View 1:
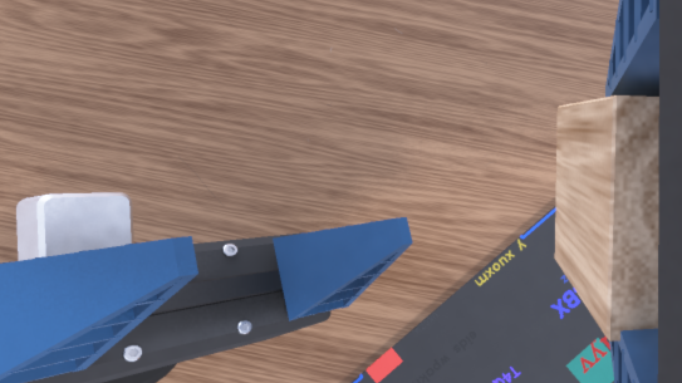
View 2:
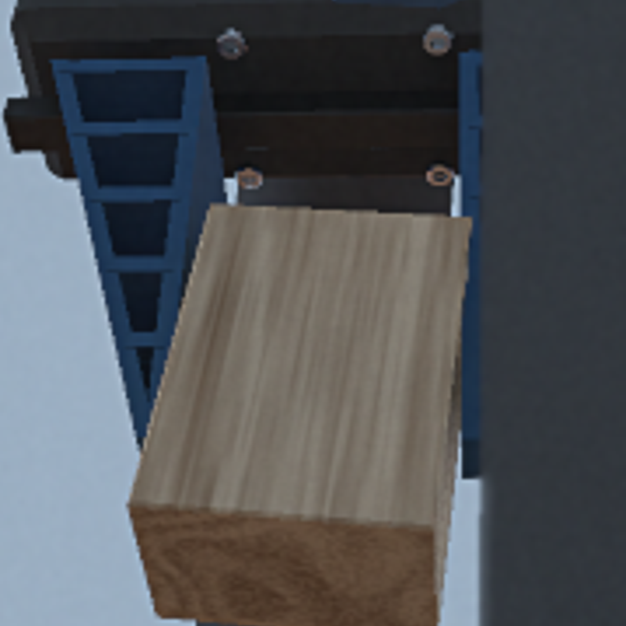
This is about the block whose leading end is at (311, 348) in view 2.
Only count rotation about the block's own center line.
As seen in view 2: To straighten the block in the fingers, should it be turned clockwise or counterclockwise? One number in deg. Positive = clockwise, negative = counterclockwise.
-5
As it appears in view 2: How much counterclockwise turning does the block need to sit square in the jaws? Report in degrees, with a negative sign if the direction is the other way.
5
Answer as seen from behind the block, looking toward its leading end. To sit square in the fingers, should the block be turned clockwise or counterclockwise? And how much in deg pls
5° clockwise
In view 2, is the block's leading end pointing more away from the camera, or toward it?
Toward
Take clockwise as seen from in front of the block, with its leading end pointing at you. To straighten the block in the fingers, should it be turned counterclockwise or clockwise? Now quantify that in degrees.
5° counterclockwise
